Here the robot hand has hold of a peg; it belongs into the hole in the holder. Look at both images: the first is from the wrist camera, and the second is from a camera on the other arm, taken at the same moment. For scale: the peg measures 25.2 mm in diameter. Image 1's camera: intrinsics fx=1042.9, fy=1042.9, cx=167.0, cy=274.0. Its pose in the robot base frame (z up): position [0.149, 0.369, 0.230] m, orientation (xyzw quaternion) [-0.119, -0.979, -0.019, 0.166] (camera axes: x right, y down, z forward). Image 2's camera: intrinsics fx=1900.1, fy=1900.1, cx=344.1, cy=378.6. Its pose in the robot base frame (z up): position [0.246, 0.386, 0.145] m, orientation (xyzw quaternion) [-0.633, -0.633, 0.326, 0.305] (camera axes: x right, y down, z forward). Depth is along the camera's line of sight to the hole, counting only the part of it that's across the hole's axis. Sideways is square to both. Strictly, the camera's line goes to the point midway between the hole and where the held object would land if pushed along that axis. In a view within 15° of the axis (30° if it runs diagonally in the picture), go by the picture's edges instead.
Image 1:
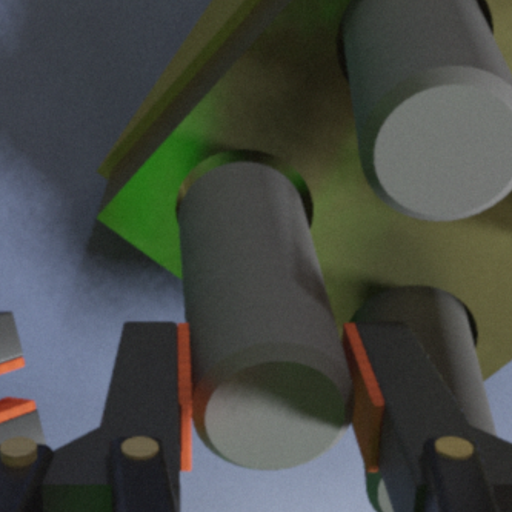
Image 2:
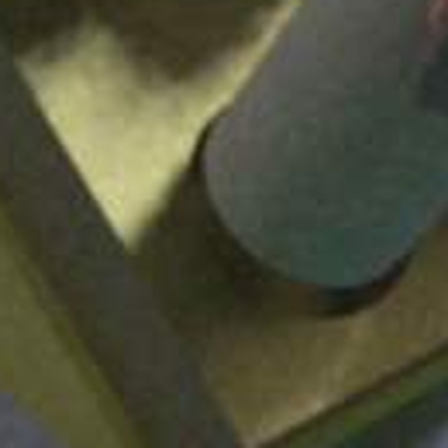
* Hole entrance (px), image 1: (244, 211)
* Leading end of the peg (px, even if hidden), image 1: (239, 213)
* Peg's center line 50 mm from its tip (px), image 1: (265, 360)
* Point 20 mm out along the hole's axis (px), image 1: (240, 262)
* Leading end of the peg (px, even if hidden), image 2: (303, 194)
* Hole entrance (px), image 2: (304, 202)
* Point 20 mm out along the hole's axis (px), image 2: (379, 124)
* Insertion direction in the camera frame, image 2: [-0.40, 0.32, 0.86]
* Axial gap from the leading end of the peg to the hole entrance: 2.6 mm
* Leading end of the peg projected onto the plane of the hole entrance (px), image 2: (294, 204)
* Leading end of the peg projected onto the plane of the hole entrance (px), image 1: (240, 207)

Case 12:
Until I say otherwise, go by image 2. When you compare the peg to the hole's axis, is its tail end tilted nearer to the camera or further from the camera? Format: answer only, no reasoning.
Further

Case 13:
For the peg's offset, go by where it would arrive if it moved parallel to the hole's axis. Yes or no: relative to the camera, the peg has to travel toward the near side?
No

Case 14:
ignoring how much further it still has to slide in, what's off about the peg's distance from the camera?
it's too close

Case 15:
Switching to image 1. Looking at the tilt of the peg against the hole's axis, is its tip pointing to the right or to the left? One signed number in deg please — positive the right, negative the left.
-7
